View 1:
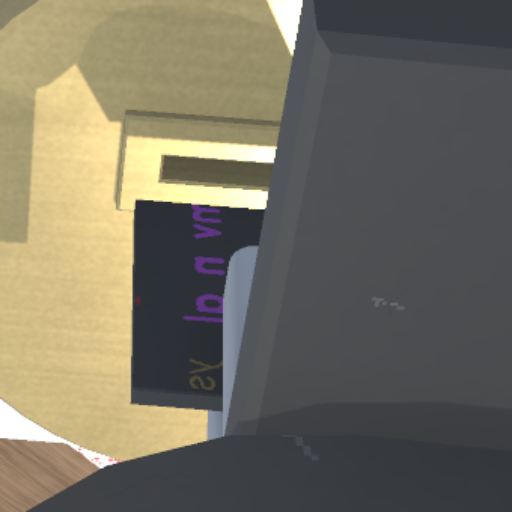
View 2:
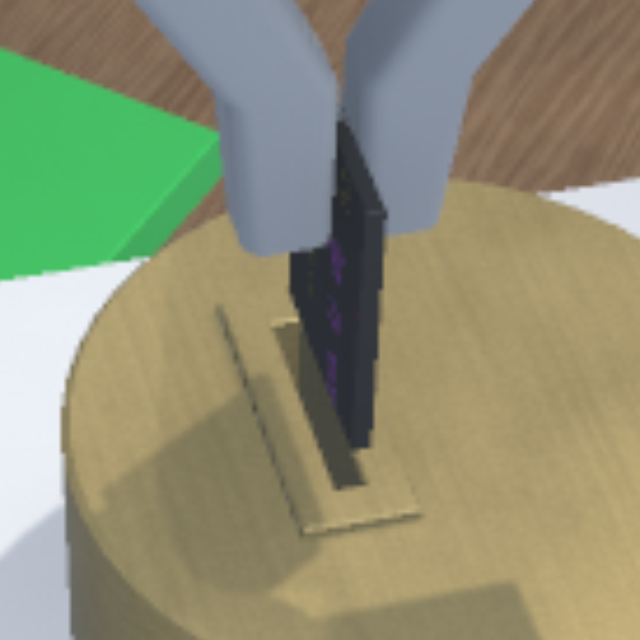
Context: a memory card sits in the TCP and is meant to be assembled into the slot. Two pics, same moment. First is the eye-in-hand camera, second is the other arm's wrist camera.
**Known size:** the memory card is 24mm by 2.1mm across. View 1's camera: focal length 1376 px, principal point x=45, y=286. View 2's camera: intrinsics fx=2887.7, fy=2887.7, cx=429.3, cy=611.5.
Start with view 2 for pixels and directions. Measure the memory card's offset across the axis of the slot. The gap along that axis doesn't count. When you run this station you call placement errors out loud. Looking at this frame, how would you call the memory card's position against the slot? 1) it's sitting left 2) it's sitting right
2
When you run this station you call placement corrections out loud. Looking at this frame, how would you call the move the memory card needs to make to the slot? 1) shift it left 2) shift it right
1
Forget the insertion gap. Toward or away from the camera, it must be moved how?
Away from the camera
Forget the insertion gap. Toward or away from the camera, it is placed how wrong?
Too much toward the camera
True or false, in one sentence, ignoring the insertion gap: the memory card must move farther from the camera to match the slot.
True, it must move farther from the camera.
